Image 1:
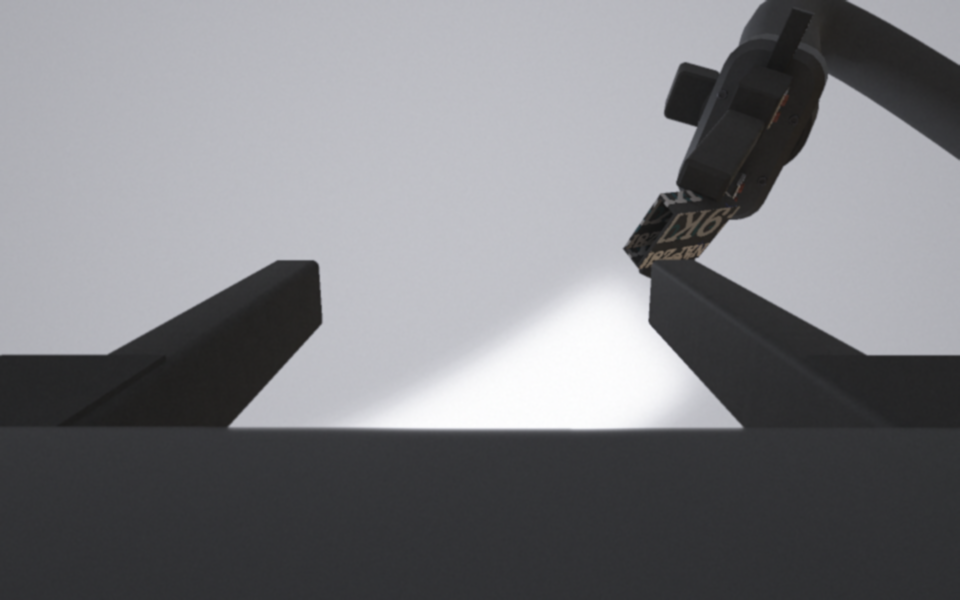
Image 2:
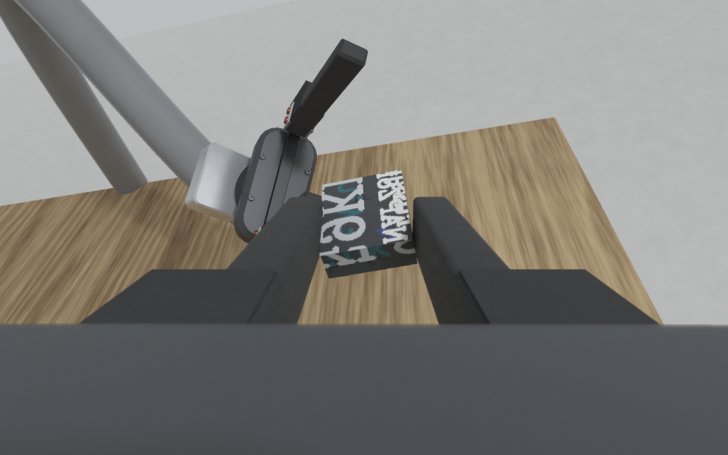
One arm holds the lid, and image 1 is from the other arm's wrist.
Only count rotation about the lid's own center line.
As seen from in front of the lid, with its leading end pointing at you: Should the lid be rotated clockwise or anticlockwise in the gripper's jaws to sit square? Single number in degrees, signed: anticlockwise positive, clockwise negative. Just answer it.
11.5
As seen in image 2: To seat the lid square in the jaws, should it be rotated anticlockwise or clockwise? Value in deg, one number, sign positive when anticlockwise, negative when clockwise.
-11.5
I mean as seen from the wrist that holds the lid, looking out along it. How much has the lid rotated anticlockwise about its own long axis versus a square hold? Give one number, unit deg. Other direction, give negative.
11.5
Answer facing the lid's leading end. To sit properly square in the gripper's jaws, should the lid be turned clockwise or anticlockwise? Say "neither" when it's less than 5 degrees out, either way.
anticlockwise
